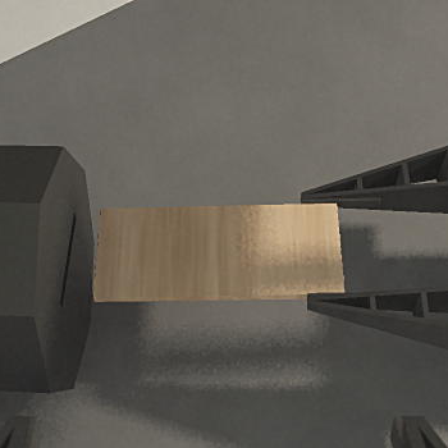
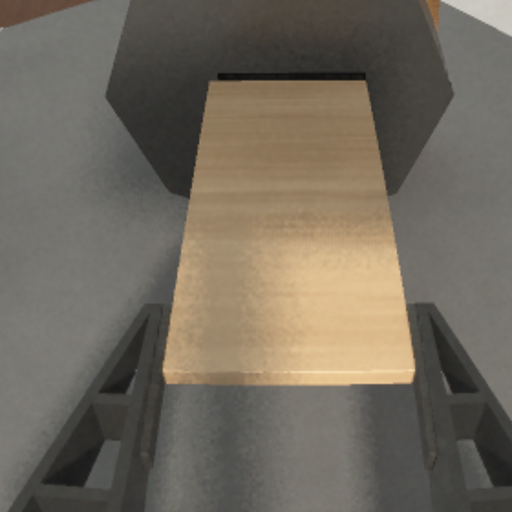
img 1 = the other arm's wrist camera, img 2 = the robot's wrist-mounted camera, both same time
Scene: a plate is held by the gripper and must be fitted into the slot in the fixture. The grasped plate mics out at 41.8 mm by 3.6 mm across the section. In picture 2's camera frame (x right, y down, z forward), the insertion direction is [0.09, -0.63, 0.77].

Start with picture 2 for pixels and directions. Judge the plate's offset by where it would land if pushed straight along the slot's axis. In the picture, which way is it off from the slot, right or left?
left
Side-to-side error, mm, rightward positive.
-1.0 mm
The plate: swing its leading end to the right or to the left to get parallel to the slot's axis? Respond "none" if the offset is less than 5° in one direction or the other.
none
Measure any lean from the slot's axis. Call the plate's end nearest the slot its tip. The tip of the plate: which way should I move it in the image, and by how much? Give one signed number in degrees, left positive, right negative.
-3°
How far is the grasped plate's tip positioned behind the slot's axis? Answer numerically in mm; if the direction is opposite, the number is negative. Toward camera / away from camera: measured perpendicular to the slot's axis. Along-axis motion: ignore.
-5.4
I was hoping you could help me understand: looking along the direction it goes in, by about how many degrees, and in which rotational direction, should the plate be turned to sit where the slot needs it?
2° counterclockwise
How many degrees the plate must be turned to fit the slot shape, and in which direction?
2° counterclockwise
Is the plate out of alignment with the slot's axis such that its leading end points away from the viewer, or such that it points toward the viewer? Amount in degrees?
away, 1°
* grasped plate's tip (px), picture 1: (97, 253)
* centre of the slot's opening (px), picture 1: (68, 258)
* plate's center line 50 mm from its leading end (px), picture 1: (221, 251)
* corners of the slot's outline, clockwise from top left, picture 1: (74, 211), (76, 217), (62, 308), (59, 302)
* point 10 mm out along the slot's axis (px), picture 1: (92, 259)
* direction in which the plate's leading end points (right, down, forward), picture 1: [-1.00, 0.01, 0.07]
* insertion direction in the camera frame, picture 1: [-1.00, -0.04, 0.09]
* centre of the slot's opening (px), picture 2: (291, 79)
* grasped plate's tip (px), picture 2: (287, 85)
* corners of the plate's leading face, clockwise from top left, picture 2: (209, 81), (365, 79), (364, 91), (210, 92)
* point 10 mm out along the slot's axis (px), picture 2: (290, 97)
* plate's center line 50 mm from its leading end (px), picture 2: (288, 202)
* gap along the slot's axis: 13.0 mm
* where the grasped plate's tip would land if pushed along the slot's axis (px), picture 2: (289, 63)
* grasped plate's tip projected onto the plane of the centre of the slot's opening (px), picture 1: (65, 252)
